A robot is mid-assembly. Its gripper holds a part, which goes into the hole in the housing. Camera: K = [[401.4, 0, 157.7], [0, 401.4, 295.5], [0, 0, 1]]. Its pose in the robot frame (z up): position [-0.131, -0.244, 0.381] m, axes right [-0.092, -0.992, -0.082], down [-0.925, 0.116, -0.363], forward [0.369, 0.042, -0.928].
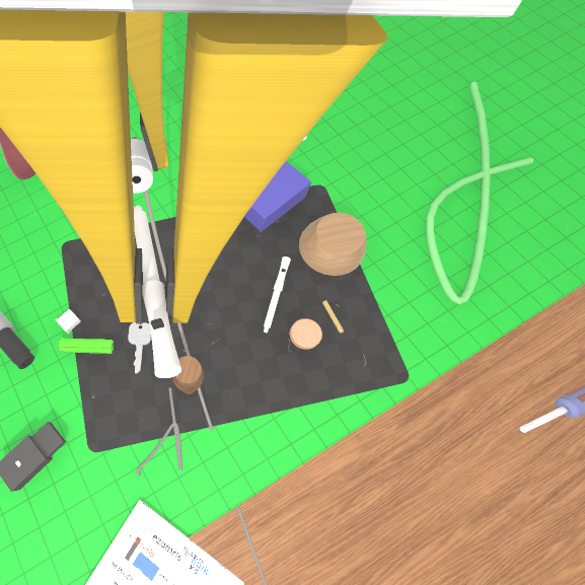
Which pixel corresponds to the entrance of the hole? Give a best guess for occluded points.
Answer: [136, 179]
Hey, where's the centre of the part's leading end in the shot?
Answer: [137, 208]
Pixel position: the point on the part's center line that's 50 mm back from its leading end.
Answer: [154, 295]
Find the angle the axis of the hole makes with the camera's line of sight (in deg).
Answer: 37°
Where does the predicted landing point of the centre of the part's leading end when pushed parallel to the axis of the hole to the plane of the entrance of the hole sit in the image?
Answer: [135, 171]
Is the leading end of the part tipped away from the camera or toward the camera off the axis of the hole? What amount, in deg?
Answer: Away, 1°
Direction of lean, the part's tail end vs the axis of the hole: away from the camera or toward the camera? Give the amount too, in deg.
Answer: Toward, 1°
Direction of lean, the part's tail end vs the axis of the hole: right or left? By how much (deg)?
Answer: Right, 5°
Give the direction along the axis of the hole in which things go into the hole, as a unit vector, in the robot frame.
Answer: [0.96, 0.00, -0.26]
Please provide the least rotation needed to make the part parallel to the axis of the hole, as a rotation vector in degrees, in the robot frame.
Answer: [-1, -1, -5]
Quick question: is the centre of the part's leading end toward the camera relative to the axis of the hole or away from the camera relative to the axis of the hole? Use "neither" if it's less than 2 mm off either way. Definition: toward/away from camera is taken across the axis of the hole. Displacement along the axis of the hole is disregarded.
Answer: Toward
